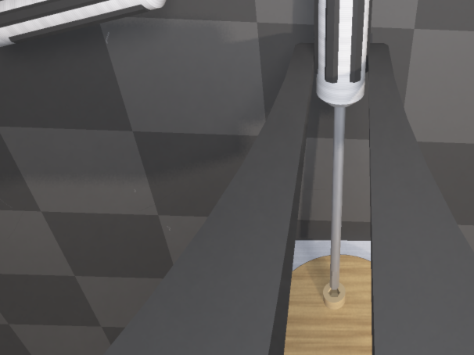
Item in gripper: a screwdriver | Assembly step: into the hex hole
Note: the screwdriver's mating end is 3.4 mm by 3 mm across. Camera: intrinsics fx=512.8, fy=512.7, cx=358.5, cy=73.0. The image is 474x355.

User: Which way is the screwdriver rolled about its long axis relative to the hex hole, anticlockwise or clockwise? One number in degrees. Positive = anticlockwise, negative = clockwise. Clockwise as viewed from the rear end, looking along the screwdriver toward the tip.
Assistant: 0.0
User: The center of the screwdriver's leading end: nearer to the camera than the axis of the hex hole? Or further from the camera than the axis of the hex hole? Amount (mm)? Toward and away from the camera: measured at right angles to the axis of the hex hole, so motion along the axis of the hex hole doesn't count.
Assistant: Further, 1.2 mm
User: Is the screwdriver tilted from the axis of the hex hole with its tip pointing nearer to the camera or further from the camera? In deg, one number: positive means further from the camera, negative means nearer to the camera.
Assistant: -7.6
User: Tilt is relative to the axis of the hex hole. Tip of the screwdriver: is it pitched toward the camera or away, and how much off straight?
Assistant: Toward, 7.6°
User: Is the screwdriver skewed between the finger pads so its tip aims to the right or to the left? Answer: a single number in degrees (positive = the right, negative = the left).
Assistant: -2.4
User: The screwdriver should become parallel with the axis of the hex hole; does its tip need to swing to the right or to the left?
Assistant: Right
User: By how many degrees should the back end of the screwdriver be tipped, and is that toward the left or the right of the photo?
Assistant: 3.1°, toward the left.
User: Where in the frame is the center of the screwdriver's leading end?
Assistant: (334, 286)
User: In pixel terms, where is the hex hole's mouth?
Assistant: (334, 291)
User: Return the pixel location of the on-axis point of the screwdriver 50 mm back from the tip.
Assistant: (337, 183)
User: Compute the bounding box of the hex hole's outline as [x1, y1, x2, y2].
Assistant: [329, 287, 339, 296]
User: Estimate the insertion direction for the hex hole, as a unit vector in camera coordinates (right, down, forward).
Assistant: [0.00, 0.80, 0.61]
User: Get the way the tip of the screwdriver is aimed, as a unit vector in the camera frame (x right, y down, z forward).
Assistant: [-0.04, 0.87, 0.49]
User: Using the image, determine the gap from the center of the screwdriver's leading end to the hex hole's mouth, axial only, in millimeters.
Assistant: 1.5 mm
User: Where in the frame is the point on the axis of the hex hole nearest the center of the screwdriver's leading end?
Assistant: (334, 289)
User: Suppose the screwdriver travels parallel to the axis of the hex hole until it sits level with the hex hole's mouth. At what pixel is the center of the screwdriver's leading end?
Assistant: (334, 288)
